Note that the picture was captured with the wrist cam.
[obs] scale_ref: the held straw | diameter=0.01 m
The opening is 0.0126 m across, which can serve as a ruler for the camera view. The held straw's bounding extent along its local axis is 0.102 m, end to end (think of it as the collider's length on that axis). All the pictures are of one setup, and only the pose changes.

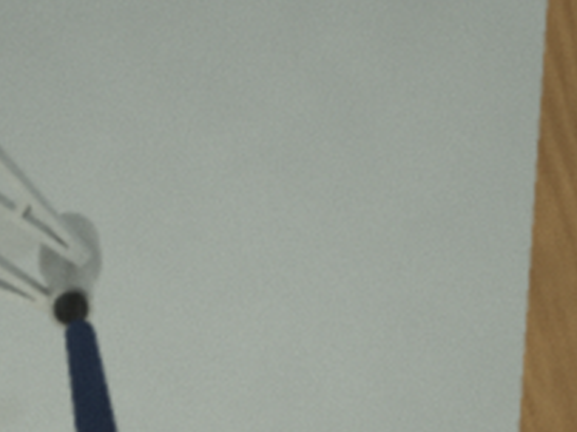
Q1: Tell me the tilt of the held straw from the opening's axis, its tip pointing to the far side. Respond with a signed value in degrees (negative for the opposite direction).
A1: 2
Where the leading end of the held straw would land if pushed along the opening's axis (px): (79, 311)

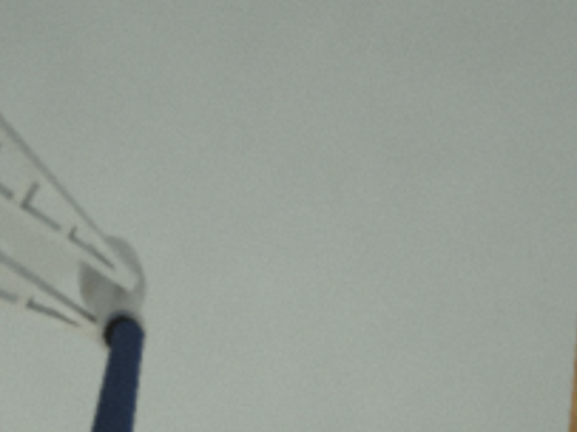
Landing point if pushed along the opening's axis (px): (128, 334)
